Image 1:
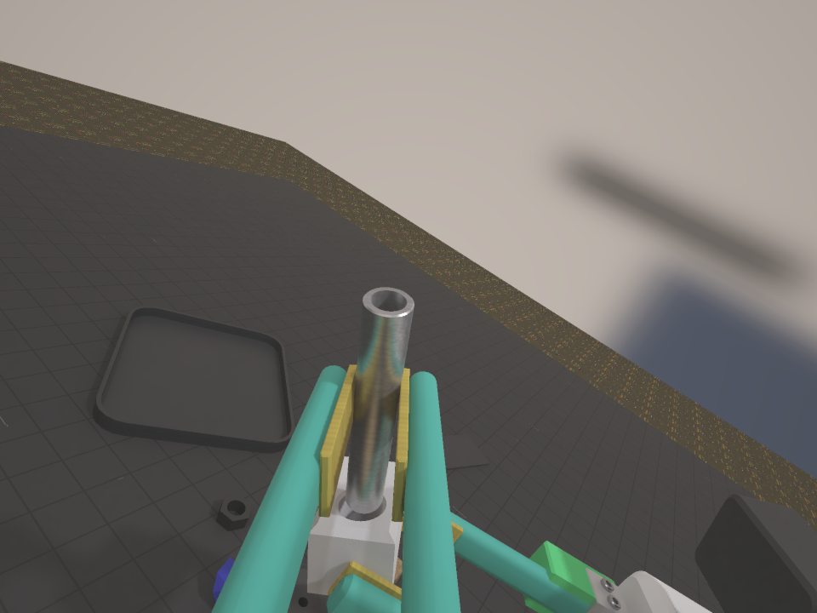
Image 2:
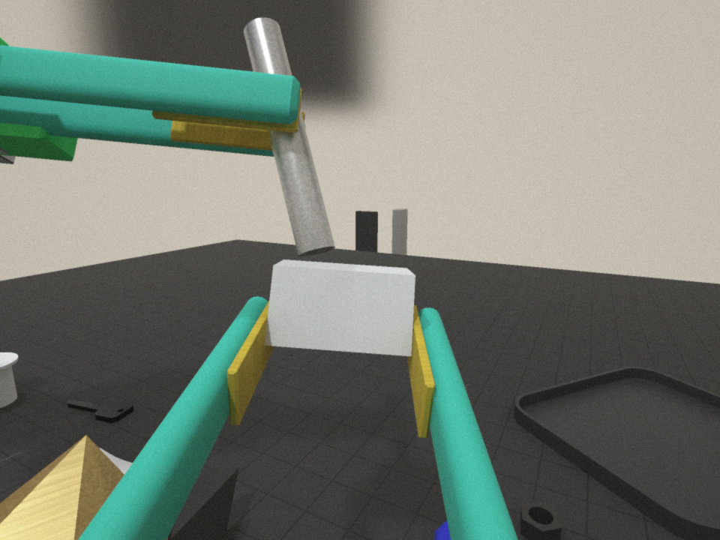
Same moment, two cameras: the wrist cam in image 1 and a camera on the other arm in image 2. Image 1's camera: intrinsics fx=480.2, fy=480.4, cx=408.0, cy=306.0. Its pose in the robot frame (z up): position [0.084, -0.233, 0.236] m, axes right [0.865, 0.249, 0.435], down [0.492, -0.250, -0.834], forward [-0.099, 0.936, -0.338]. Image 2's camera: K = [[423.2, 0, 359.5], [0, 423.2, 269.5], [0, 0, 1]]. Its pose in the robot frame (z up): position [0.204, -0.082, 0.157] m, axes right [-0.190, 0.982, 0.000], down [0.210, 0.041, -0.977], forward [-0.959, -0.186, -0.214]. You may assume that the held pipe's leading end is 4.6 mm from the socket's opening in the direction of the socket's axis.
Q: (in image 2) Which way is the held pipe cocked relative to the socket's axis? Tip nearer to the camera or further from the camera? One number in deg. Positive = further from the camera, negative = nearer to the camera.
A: +3
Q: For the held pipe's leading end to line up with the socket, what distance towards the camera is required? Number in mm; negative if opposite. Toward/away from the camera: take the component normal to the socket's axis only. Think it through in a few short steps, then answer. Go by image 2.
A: Image 2: tip at (316, 251), socket at (325, 268)
Image 1: tip at (364, 496), socket at (360, 503)
Let g be the gap along the axis, d the offset away from image 2's camera, and s the offset to the right in image 2
s ≈ -2.9 mm
In image 2 it looks 4.7 mm out along the axis: 0.99 g - 0.17 d = 4.7
In image 1 it looks 0.9 mm across the axis (right is positive): -1.0 d + 0.03 s = 0.9
Solving: g = 4.6 mm, d = -1.0 mm
So: -1.0
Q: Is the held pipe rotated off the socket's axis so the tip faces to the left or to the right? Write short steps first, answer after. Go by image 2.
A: Tip at (316, 251)
50 mm back along its center line: (277, 92)
If it were straight, that would be at (331, 95)
The difference has a component of 53.5 px to the left
At about 3.3 px/mm, that's 53.5 / 3.3 = 16.2 mm
Its rear end leans asin(16.2 / 50) = 19° that way, so its tip points to the right
So: Right
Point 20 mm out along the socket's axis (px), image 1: (363, 445)
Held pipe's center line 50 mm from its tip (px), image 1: (379, 371)
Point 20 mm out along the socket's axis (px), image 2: (331, 203)
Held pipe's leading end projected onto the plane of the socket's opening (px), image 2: (315, 267)
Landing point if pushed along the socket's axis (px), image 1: (363, 509)
